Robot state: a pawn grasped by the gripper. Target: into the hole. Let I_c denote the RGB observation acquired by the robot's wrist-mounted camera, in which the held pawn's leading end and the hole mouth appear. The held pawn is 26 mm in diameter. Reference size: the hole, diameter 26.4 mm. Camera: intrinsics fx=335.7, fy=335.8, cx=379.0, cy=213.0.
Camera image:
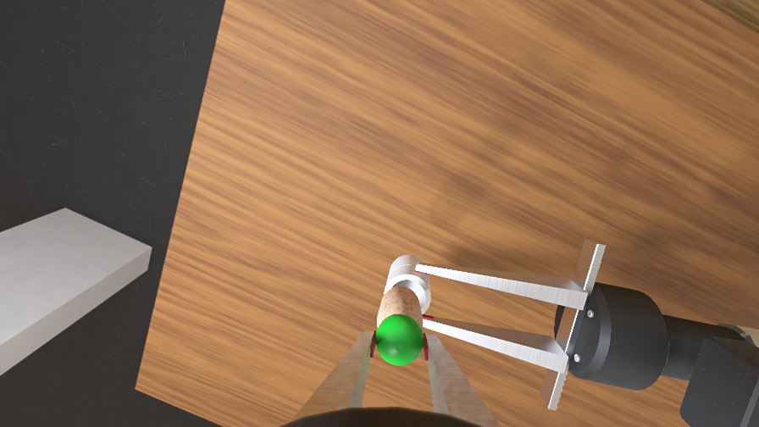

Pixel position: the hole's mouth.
[407, 297]
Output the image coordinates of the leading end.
[400, 305]
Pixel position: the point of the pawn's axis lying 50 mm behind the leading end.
[399, 329]
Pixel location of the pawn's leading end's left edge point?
[381, 303]
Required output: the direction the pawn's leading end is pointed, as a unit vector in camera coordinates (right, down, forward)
[0.07, 0.02, 1.00]
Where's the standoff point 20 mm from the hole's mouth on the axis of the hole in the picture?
[406, 308]
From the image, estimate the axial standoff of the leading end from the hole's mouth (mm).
20.0 mm
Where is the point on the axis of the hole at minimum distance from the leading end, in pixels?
[406, 308]
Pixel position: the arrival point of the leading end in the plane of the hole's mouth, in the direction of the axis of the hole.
[401, 294]
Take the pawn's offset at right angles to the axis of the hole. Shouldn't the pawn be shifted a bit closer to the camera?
No
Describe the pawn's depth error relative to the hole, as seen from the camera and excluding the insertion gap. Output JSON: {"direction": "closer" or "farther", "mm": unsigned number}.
{"direction": "closer", "mm": 1.8}
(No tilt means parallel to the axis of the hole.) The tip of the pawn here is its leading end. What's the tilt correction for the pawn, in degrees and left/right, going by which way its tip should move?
2° right
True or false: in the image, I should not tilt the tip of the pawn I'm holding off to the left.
True
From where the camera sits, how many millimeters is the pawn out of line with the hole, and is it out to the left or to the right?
4.1 mm, to the left
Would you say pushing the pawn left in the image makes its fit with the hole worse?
Yes
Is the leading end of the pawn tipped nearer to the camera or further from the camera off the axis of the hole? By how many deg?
Further, 10°
